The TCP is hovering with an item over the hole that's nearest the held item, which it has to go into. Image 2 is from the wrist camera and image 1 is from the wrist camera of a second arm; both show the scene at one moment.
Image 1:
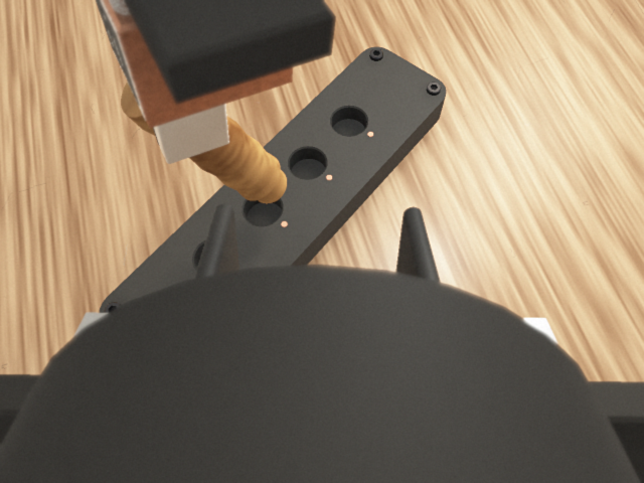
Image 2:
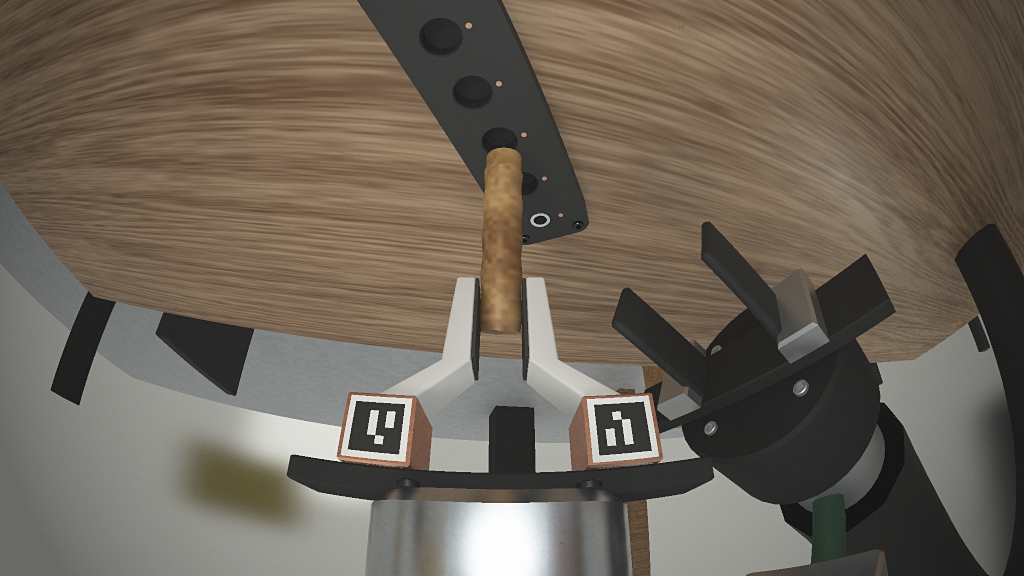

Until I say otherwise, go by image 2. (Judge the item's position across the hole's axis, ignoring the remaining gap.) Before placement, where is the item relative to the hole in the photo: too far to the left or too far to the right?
It's too far to the right.
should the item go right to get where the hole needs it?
no
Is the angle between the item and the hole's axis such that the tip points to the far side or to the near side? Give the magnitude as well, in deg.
21 deg to the near side
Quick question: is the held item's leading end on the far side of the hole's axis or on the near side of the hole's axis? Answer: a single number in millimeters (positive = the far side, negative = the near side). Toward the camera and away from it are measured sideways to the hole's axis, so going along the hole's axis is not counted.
-3.8
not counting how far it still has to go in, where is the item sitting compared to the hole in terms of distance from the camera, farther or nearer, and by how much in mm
nearer, 3.8 mm
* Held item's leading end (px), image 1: (270, 186)
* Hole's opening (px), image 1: (262, 208)
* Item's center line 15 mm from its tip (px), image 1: (247, 167)
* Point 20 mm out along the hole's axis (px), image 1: (254, 176)
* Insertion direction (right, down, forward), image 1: [0.02, 0.42, 0.91]
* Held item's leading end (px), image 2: (504, 156)
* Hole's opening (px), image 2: (499, 142)
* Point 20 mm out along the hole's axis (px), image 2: (498, 175)
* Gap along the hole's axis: 13.9 mm
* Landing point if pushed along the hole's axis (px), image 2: (504, 134)
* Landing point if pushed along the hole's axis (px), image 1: (275, 207)
